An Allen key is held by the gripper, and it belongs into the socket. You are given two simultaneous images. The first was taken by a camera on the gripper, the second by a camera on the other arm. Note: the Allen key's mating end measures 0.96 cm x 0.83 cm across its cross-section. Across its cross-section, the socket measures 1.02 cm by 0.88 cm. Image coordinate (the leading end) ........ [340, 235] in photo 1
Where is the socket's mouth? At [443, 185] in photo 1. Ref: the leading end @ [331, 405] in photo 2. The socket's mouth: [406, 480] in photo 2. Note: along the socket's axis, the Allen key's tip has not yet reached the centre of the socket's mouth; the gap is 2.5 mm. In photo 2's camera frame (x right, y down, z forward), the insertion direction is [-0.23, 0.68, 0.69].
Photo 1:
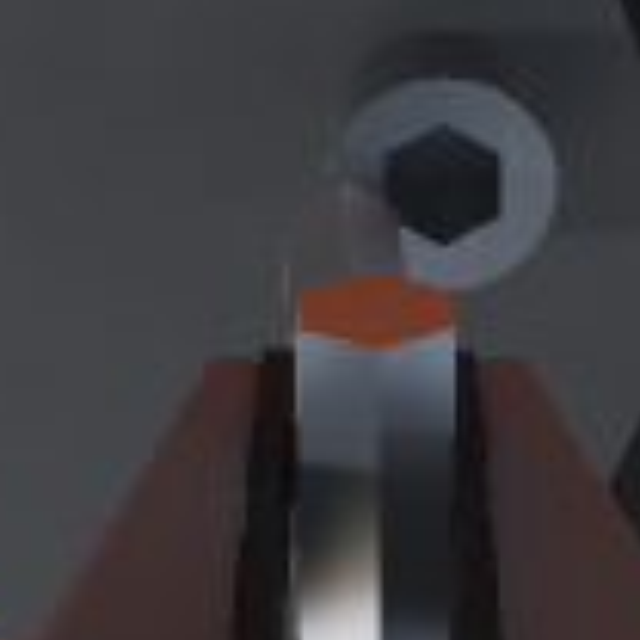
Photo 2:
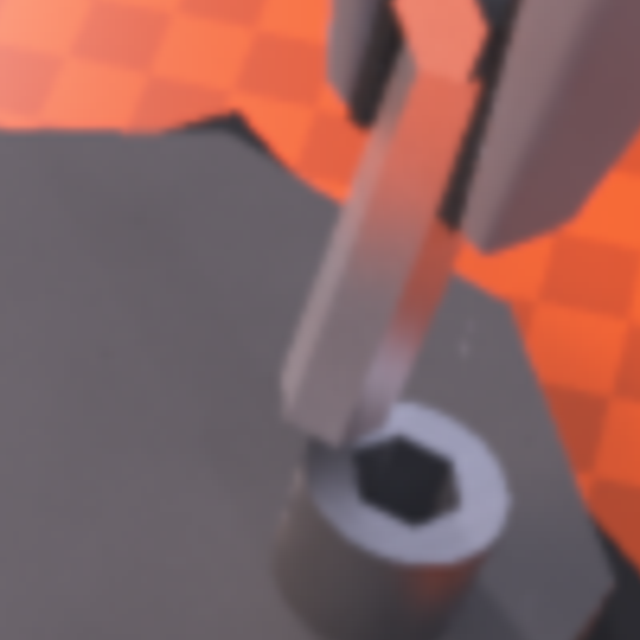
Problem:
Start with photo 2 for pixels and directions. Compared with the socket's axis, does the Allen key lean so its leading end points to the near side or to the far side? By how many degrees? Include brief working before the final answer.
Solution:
Leading end at [331, 405]
30 mm back along its center line: [432, 152]
If it were straight, that would be at [427, 135]
The difference has a component of 13.7 px to the near side
At about 8.58 px/mm, that's 13.7 / 8.58 = 1.6 mm
Its rear end leans asin(1.6 / 30) = 3° that way, so its leading end points to the far side
=> Far side, 3°

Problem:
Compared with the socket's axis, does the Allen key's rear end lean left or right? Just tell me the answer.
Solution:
Right

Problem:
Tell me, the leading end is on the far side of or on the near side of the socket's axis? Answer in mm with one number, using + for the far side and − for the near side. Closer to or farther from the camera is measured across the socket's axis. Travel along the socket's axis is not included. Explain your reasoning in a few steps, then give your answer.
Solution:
Photo 2: leading end at [331, 405], socket at [406, 480]
Photo 1: leading end at [340, 235], socket at [443, 185]
Let g be the gap along the axis, d the offset away from photo 2's camera, and s the offset to the right in photo 2
s ≈ -8.0 mm
In photo 2 it looks 3.3 mm out along the axis: 0.68 g + 0.73 d + 0.02 s = 3.3
In photo 1 it looks 3.1 mm out along the axis: 0.36 g - 0.78 d - 0.5 s = 3.1
Solving: g = 2.6 mm, d = 2.3 mm
=> +2.3

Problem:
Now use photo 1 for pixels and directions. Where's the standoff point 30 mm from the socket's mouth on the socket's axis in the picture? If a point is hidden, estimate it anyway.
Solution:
[458, 359]

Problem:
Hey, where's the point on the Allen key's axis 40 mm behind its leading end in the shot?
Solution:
[368, 517]

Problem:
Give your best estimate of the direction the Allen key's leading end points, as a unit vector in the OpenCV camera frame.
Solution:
[-0.04, -0.32, 0.94]

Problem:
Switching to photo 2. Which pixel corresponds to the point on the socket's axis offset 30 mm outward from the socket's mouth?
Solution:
[513, 219]

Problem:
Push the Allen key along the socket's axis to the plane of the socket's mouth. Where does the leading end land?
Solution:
[323, 425]

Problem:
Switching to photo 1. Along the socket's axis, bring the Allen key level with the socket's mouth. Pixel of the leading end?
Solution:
[341, 222]

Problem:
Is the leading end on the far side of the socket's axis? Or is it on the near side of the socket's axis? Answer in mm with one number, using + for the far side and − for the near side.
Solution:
+2.8

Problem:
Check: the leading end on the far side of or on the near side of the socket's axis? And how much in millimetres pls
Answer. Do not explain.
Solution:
Far side, 2.8 mm
